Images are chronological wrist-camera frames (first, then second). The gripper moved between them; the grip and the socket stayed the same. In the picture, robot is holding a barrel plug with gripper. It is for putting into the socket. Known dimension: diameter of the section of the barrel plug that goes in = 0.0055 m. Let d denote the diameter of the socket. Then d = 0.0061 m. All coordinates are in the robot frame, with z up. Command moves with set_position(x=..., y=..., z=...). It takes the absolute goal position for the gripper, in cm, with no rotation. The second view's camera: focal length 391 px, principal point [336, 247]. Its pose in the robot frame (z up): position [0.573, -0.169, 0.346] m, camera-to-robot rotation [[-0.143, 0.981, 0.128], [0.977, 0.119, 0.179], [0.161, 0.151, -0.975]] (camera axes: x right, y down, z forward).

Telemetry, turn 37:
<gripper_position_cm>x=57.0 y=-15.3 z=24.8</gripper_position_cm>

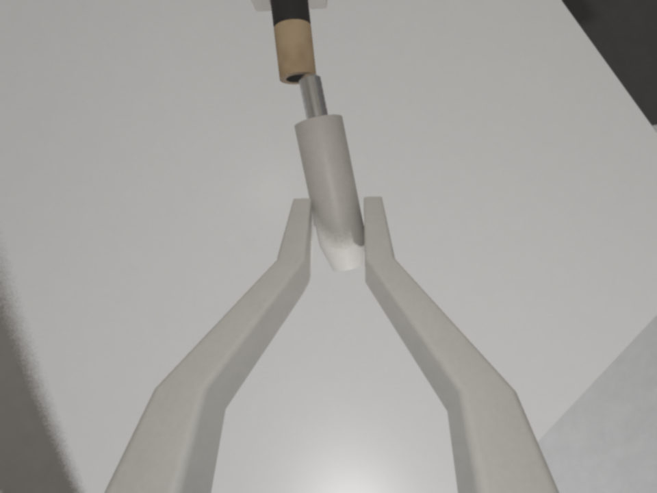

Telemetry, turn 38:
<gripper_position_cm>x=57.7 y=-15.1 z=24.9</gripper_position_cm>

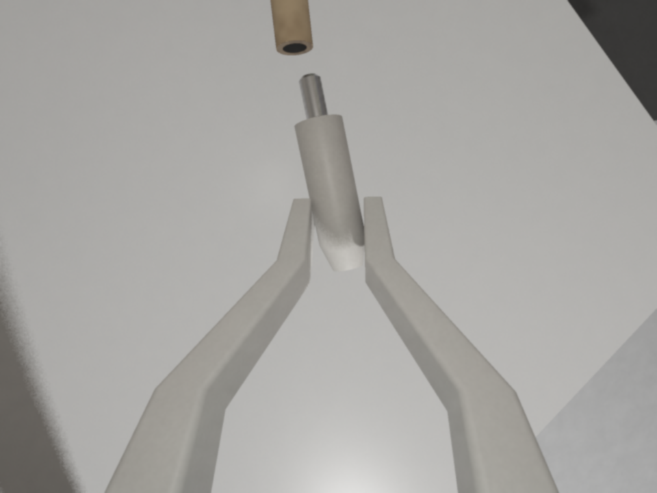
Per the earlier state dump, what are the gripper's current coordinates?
x=57.7 y=-15.1 z=24.9
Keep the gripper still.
set_position(x=57.7, y=-15.1, z=24.9)
